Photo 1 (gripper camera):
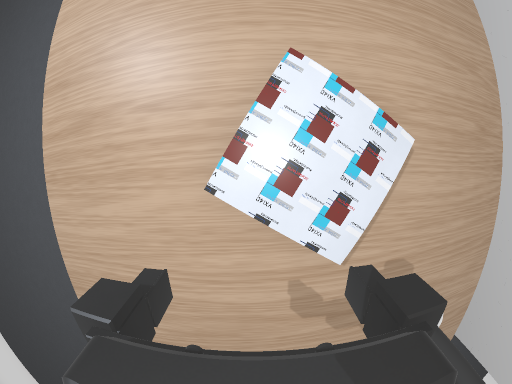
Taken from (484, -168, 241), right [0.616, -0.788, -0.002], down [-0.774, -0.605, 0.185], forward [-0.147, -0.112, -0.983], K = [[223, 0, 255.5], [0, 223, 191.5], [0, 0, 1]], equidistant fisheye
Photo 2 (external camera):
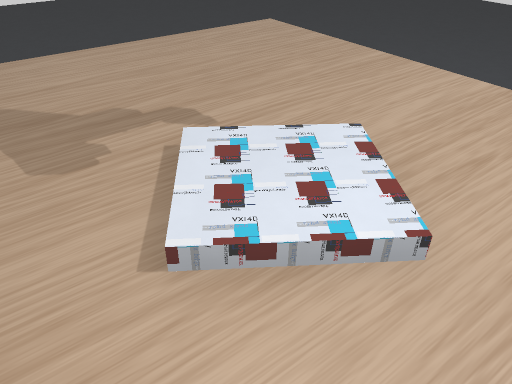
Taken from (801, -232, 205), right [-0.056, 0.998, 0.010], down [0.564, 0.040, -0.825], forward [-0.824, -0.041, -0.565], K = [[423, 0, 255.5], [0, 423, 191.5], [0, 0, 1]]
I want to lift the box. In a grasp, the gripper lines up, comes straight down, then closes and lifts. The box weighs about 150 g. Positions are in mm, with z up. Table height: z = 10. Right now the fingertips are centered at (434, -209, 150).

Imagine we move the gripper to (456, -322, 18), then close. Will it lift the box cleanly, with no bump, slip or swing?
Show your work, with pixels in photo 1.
Open fingertips: (308, 257) and (376, 250)
Their height above the table: 8 mm
Way in: clear.
The fingers overlap it by 13 mm from their tips.
They meet a corner or a slope.
That's too steep for friction to hold.
Answer: No
